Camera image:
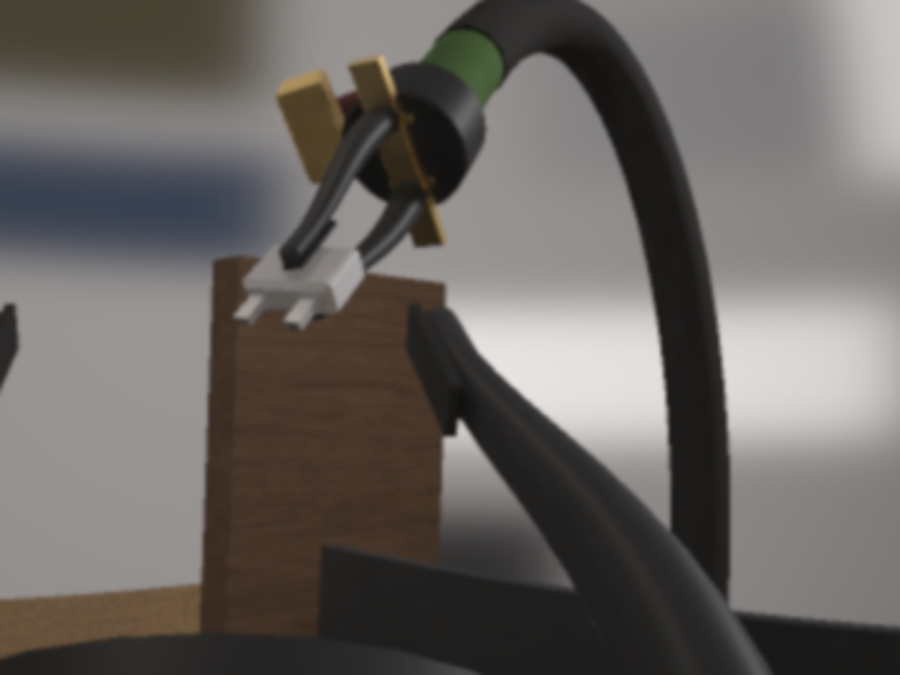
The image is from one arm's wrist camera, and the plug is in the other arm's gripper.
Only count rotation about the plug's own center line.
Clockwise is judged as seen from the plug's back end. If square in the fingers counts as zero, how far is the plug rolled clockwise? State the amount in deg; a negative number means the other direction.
-7
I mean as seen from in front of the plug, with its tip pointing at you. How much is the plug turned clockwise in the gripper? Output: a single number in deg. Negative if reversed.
7
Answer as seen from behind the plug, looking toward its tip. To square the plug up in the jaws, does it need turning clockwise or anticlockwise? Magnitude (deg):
clockwise, 7 deg
